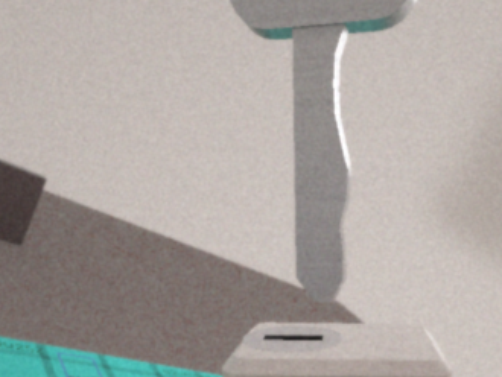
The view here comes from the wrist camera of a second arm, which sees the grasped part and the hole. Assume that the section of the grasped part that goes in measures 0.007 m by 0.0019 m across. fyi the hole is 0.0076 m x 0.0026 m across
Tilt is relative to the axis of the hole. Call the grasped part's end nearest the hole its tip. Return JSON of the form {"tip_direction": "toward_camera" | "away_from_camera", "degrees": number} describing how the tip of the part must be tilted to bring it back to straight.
{"tip_direction": "away_from_camera", "degrees": 8}

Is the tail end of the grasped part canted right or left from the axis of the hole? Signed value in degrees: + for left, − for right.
0

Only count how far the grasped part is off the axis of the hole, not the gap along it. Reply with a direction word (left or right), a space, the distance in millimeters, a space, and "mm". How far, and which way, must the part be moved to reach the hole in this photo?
left 4 mm

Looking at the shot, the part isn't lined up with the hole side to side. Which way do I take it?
Left

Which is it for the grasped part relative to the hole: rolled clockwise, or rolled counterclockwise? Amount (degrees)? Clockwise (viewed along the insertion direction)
13° clockwise

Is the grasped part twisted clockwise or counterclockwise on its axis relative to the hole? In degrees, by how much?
13° clockwise

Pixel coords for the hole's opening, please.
[293, 338]

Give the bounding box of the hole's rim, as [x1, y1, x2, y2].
[262, 335, 323, 340]

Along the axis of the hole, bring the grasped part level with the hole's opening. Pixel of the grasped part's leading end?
[324, 338]

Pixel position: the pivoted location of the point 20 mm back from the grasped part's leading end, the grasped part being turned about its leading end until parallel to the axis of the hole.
[323, 130]
